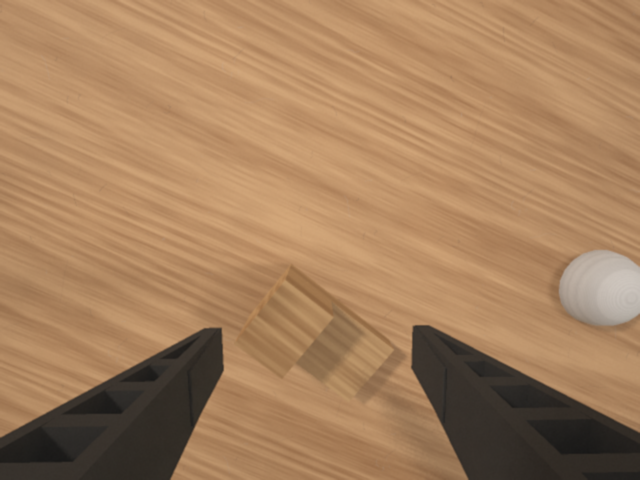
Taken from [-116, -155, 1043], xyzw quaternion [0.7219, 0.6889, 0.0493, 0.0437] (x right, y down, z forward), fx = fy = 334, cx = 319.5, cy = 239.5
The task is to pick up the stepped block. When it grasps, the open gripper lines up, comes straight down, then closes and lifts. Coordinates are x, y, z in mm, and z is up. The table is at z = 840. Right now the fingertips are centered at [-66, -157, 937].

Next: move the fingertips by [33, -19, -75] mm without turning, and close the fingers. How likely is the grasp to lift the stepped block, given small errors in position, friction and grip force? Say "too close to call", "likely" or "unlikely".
too close to call
